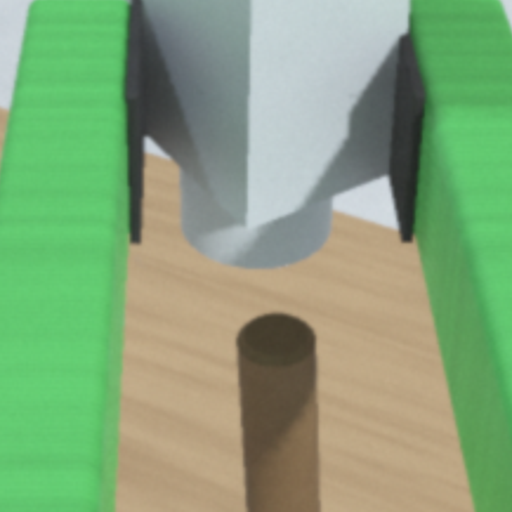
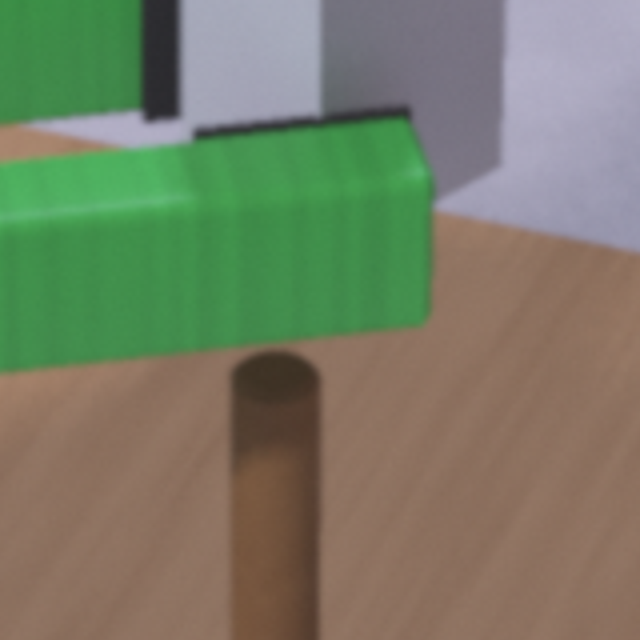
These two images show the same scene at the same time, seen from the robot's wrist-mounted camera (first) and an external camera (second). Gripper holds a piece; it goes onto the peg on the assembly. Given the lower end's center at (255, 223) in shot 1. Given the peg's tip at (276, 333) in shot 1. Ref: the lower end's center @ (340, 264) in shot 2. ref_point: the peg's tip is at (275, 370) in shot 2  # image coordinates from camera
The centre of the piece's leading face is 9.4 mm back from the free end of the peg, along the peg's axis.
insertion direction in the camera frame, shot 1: [0.06, 0.87, 0.50]
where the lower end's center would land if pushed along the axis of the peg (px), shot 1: (259, 295)
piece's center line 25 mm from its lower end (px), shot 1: (260, 9)
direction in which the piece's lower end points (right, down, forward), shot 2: [0.00, 0.86, 0.51]
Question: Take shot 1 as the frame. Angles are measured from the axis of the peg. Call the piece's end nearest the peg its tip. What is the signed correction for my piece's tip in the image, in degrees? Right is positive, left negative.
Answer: 3°
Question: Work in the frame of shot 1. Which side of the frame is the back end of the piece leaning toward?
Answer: Right
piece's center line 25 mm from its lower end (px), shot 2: (344, 29)
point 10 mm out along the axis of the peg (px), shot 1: (272, 255)
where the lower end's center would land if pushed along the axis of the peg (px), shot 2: (339, 353)
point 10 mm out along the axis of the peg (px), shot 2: (275, 275)
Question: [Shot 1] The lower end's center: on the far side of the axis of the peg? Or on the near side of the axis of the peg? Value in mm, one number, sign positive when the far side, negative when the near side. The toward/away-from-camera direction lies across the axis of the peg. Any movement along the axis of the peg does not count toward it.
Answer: +6.1
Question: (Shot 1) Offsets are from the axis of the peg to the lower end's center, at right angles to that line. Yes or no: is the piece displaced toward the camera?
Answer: No
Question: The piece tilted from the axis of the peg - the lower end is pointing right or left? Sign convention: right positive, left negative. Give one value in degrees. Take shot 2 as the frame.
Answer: -1
